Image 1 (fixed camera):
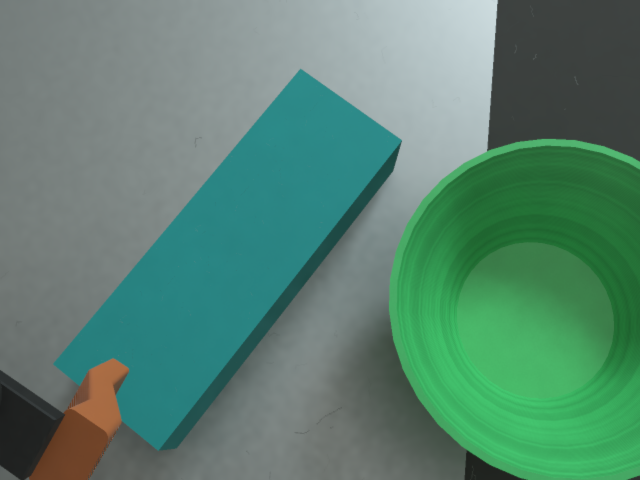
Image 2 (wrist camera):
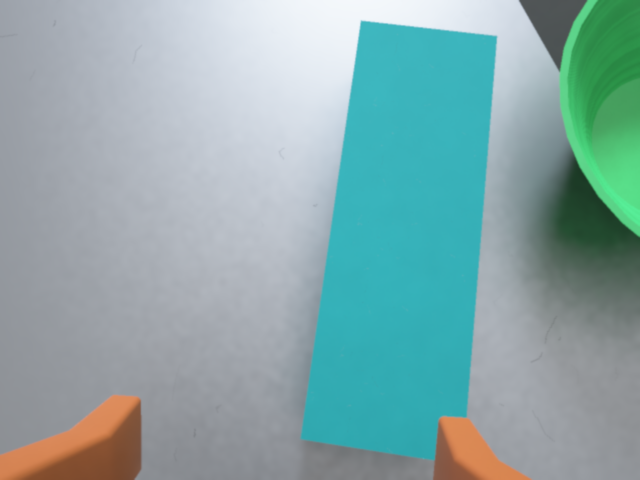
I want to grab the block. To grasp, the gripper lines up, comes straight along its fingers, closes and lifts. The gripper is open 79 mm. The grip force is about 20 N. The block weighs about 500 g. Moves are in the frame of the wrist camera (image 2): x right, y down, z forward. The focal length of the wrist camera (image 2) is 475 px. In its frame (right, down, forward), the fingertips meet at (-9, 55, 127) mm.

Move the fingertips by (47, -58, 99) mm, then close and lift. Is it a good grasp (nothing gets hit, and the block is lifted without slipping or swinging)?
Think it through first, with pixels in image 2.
Open fingertips: (317, 229) and (484, 238)
Their height above the table: 23 mm
Way in: clear.
The fingers overlap it by 30 mm from their tips.
Width at the pads: 65 mm
Once gripped, the pads press on it about 5° from head-on.
Weight: about 500 g
Center of mass: (399, 232)
The pads can hold that.
Answer: Yes.

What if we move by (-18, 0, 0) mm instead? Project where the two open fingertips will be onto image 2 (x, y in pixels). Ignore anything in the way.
(74, 435) and (367, 455)

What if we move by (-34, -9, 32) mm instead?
(75, 370) and (308, 385)
